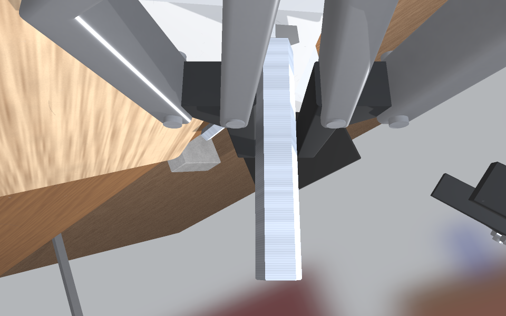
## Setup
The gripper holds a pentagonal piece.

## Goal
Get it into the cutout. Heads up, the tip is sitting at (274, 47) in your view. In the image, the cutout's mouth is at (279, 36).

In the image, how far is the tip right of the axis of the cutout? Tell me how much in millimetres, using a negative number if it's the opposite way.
-2.0
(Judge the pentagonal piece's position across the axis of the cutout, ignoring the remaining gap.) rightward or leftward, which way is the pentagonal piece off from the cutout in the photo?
leftward
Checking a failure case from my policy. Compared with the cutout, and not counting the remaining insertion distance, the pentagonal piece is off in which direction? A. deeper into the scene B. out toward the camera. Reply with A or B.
B
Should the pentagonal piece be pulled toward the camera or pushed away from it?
pushed
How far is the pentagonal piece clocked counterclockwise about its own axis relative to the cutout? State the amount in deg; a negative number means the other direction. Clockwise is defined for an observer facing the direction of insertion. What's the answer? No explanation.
6
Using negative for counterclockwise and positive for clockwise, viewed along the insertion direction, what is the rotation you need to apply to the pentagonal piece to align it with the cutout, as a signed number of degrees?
+6°
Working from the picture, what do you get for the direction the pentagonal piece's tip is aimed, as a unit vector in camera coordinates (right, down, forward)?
[0.00, -0.95, 0.30]
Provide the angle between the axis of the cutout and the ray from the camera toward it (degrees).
54°
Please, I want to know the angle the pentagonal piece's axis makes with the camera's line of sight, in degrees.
55°
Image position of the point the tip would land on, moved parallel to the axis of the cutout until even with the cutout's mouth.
(274, 31)
